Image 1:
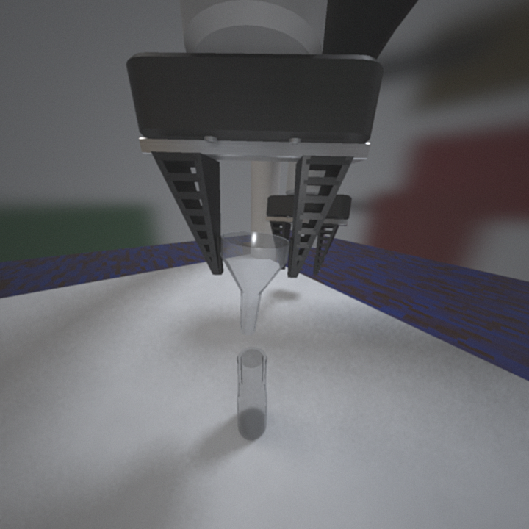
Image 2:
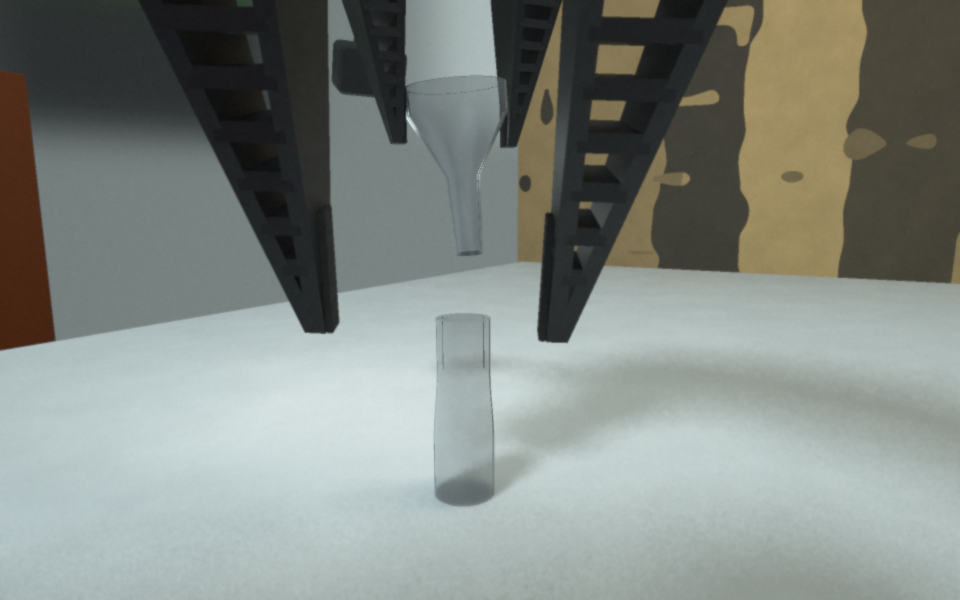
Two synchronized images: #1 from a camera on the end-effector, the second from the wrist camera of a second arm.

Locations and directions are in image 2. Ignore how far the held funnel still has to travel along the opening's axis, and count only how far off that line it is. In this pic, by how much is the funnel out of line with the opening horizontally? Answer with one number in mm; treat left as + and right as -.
-2.6 mm
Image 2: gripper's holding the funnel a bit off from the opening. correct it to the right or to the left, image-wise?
to the left
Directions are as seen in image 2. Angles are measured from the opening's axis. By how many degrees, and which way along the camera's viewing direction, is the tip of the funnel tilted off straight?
2° away from the camera
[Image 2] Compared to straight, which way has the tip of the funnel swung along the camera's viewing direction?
Away from the camera
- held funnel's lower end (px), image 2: (469, 254)
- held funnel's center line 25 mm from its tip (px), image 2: (463, 188)
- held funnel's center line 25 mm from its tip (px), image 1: (250, 297)
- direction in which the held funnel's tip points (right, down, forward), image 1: [-0.11, 0.93, 0.35]
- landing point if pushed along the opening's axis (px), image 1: (248, 358)
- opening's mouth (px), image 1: (252, 358)
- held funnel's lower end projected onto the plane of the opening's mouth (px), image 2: (469, 317)
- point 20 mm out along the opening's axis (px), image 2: (462, 266)
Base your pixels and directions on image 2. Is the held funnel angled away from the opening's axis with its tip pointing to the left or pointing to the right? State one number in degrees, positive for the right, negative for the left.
5
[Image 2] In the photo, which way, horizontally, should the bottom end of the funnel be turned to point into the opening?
Left
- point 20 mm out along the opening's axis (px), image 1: (251, 335)
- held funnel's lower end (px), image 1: (247, 330)
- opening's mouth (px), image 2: (463, 317)
